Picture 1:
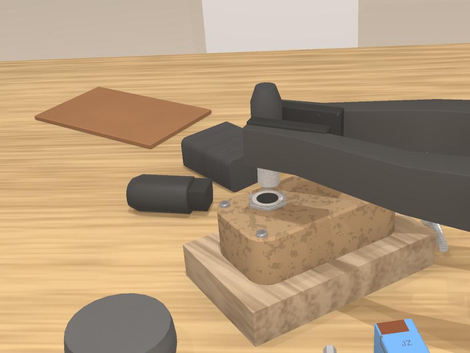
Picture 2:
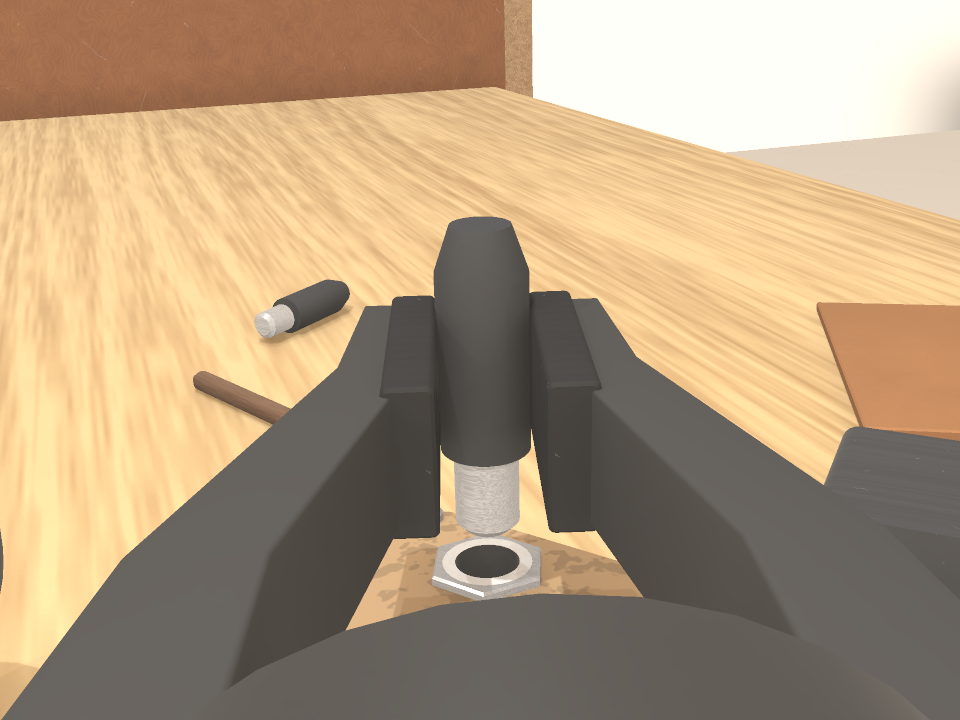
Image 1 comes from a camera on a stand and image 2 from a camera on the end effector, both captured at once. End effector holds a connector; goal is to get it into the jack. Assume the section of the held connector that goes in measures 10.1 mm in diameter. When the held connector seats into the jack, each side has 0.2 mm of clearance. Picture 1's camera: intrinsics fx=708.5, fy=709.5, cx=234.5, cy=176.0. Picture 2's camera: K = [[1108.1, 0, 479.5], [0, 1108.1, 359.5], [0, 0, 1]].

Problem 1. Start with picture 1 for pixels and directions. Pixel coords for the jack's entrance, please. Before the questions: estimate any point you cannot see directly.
[267, 198]
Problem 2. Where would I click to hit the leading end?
[268, 185]
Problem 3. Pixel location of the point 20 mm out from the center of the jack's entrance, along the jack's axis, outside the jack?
[265, 160]
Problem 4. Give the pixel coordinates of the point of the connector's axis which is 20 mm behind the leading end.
[267, 146]
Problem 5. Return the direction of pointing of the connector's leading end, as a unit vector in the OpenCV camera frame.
[0.05, 0.88, 0.47]
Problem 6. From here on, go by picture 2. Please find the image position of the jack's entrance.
[487, 561]
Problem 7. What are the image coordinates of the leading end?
[488, 525]
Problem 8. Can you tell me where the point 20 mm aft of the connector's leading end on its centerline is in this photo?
[485, 410]
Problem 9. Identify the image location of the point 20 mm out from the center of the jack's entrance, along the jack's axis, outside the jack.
[484, 448]
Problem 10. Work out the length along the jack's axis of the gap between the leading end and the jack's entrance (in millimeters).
7.0 mm
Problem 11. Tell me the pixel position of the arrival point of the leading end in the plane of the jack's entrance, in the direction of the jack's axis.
[489, 564]
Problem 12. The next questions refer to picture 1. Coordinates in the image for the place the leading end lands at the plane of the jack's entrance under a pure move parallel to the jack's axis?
[269, 198]
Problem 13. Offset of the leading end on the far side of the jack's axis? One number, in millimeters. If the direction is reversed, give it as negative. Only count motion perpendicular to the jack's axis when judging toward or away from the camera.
-0.2
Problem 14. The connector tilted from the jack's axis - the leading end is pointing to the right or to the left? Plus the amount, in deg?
left, 1 degree
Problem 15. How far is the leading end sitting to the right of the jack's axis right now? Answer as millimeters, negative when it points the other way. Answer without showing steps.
1.0
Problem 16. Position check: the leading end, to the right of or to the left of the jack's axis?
right
